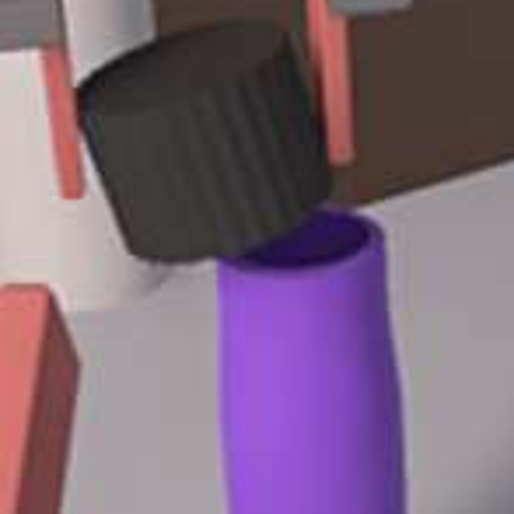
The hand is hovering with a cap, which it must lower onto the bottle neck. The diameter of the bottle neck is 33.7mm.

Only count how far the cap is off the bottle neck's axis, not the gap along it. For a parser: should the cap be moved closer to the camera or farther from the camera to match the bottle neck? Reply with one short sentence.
It should be moved farther from the camera.
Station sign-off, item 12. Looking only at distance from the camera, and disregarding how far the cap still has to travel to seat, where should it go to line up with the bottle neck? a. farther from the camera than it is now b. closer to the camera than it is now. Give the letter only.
a
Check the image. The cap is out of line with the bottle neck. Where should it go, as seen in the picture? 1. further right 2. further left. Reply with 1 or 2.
1
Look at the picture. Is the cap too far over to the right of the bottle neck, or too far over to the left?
left
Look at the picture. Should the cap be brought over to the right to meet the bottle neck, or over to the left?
right
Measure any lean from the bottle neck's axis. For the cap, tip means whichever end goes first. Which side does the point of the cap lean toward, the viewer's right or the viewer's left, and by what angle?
The viewer's right, 14°
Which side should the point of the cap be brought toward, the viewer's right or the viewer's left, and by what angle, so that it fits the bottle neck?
The viewer's left, 14°
